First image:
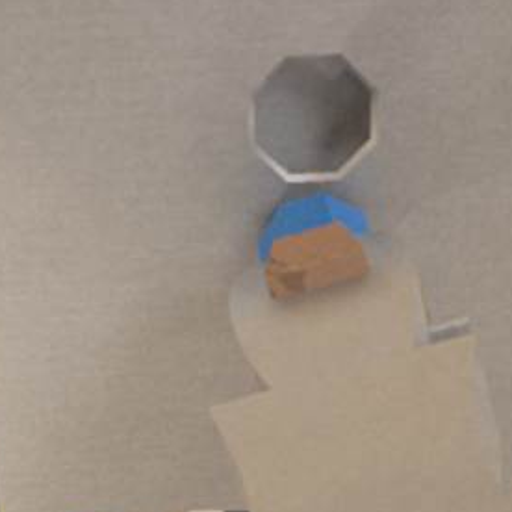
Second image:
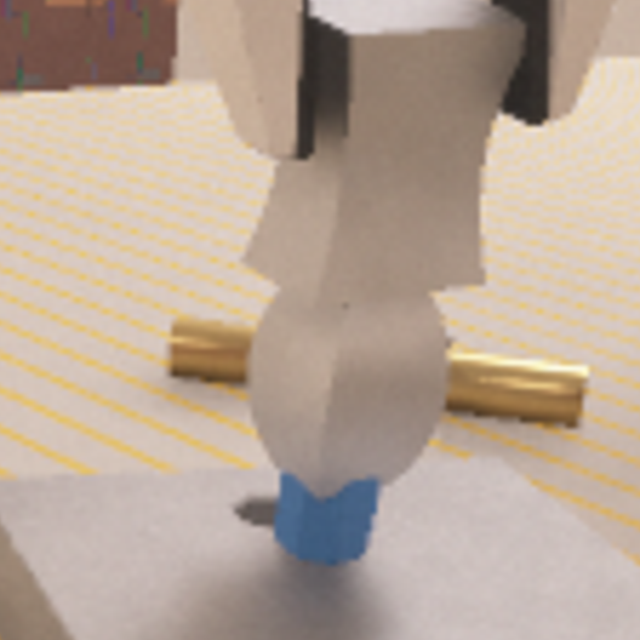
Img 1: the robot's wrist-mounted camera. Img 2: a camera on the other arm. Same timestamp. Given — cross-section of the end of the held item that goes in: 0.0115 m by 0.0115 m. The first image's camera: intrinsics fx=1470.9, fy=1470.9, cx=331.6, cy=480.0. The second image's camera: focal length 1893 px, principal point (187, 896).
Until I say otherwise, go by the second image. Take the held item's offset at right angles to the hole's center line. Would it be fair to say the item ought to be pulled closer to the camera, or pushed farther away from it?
pushed
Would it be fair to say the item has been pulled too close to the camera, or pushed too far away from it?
pulled
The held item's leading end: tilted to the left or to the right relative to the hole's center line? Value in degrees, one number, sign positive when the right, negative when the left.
-2.3
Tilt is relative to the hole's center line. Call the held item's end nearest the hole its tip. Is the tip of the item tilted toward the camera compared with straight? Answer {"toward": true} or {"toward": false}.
{"toward": false}
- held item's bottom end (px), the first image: (314, 240)
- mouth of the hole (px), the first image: (313, 119)
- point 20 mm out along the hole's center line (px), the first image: (340, 193)
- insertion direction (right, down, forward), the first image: [-0.13, -0.54, 0.83]
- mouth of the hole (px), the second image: (285, 511)
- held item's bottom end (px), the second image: (321, 543)
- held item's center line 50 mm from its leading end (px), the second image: (388, 118)
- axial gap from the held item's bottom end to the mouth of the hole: 0.8 mm
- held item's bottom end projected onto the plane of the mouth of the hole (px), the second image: (320, 549)
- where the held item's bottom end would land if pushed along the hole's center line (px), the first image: (313, 237)
